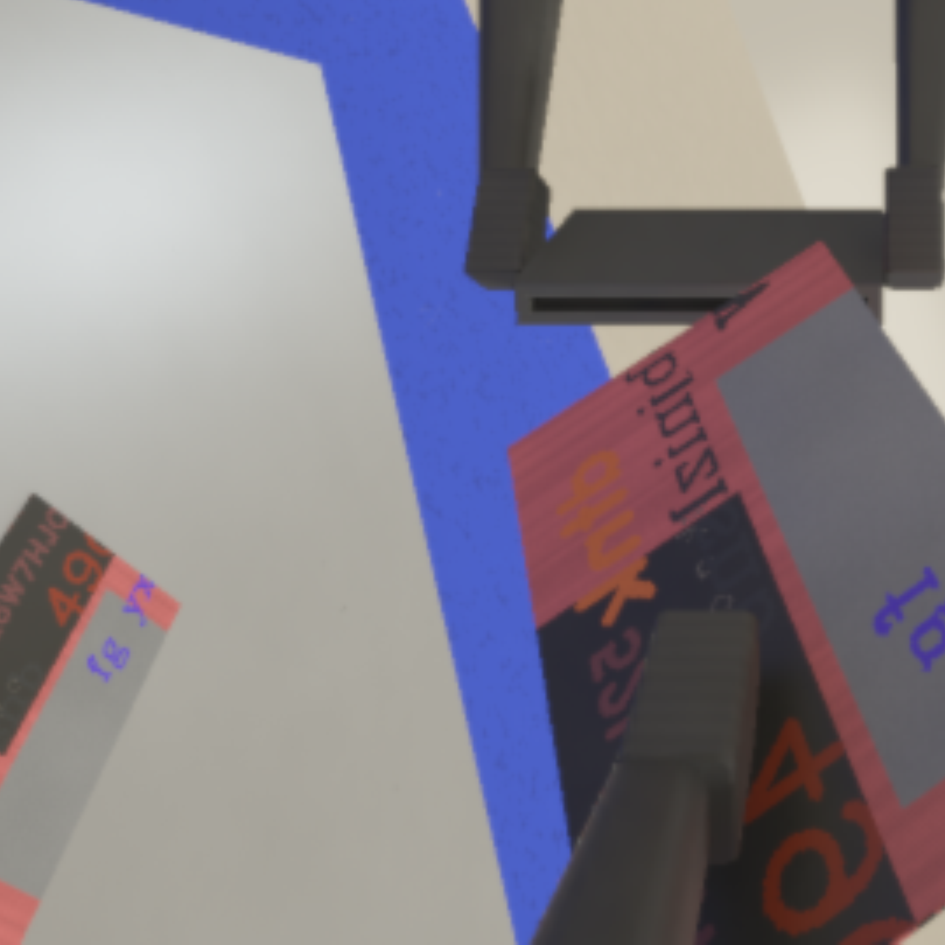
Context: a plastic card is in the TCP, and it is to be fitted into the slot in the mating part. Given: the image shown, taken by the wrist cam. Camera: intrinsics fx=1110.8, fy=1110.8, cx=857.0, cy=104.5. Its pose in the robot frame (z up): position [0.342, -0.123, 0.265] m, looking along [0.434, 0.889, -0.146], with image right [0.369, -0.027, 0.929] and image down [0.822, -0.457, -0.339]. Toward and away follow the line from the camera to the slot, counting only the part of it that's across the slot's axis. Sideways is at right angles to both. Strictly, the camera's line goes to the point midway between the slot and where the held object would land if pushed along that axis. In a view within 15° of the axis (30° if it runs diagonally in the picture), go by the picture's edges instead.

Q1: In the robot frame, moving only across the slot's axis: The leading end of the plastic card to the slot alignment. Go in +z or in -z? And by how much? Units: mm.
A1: +z, 1 mm

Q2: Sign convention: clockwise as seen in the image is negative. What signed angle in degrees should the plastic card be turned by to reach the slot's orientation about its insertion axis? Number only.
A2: -27.8

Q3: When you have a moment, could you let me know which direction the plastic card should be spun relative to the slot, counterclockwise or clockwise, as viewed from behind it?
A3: Clockwise

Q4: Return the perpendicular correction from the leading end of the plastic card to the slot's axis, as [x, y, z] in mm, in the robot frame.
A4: [2.3, -0.5, 0.7]

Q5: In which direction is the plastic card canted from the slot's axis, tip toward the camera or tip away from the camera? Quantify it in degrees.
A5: Toward, 1.4°

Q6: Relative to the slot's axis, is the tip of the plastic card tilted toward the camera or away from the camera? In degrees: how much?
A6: Toward, 1.4°

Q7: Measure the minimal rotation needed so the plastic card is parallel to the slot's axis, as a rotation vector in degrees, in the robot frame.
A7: [17, -5, -18]

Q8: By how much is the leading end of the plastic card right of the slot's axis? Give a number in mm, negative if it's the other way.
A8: -2

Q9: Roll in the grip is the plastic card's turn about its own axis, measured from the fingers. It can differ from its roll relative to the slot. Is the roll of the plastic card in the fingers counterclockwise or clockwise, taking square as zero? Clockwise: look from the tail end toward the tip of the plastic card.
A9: Counterclockwise

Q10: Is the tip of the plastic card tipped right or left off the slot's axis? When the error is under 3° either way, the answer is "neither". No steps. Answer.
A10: Left

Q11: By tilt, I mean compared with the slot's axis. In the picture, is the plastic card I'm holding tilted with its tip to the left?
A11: Yes

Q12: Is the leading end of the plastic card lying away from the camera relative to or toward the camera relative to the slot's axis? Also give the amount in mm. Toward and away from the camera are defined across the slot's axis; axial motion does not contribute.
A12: Toward, 1 mm

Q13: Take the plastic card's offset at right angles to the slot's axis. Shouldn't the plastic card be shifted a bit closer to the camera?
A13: No

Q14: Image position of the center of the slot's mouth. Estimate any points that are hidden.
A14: (698, 304)

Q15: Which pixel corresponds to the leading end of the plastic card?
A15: (668, 343)

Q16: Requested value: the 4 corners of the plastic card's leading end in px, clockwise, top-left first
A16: (515, 441), (813, 244), (815, 248), (518, 444)

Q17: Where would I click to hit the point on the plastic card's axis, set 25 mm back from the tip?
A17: (712, 453)

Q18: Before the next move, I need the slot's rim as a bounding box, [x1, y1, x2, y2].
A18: [528, 297, 868, 312]

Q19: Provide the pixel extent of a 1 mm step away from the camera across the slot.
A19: 5.7

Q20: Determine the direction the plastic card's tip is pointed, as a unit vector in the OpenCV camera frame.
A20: [-0.37, -0.38, 0.85]

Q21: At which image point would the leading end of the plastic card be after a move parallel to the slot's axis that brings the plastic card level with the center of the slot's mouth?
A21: (688, 293)
